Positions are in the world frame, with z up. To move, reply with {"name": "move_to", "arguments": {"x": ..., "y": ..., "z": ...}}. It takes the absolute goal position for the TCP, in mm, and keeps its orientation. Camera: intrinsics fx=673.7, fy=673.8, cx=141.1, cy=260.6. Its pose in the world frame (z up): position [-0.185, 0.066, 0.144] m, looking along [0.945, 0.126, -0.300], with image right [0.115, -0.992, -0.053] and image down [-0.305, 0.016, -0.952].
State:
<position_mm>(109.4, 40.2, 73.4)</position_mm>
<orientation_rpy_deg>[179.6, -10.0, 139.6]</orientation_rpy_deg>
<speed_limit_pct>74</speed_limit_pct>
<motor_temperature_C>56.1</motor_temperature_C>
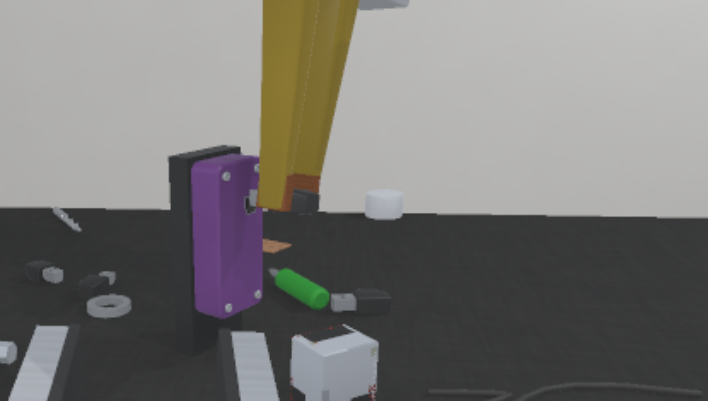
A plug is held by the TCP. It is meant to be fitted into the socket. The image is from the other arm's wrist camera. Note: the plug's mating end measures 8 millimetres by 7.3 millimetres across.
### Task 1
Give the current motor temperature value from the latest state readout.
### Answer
56.1 C
